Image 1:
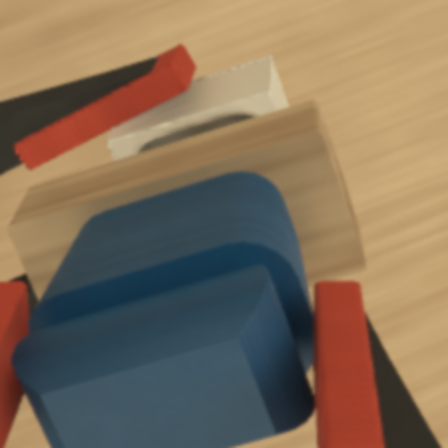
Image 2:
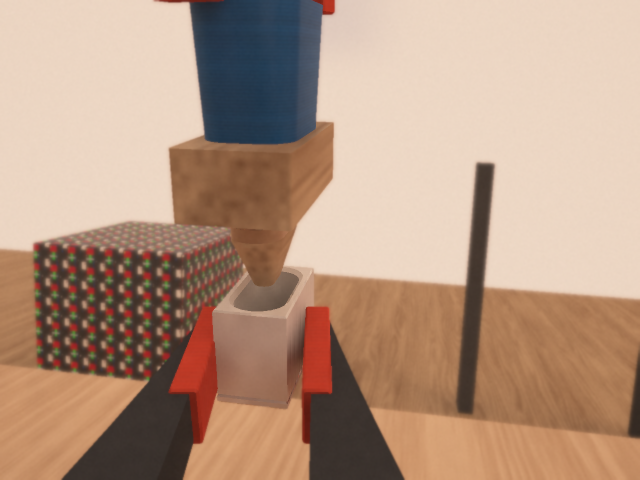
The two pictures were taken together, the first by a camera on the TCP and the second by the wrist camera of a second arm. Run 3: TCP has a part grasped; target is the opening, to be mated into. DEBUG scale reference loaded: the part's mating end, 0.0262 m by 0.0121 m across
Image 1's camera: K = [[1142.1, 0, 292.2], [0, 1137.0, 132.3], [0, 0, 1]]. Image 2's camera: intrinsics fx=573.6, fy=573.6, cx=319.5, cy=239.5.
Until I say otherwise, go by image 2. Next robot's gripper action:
It's lined up and straight, so guide it straight in.
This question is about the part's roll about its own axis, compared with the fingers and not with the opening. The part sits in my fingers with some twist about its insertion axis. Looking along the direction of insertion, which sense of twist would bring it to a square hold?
Clockwise
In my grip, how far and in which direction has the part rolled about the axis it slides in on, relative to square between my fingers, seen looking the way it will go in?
18.2° counterclockwise
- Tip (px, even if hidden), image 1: [202, 163]
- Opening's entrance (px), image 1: [203, 158]
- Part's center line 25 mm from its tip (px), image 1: [192, 220]
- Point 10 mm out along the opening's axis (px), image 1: [200, 179]
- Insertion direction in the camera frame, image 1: [-0.01, -0.34, 0.94]
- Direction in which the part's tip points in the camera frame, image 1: [-0.01, -0.34, 0.94]
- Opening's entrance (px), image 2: [267, 286]
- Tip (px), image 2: [267, 278]
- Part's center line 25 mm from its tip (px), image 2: [265, 177]
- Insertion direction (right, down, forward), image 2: [-0.01, 0.95, 0.31]
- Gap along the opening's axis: 2.3 mm
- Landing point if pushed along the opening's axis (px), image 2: [267, 286]
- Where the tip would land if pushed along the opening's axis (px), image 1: [203, 158]
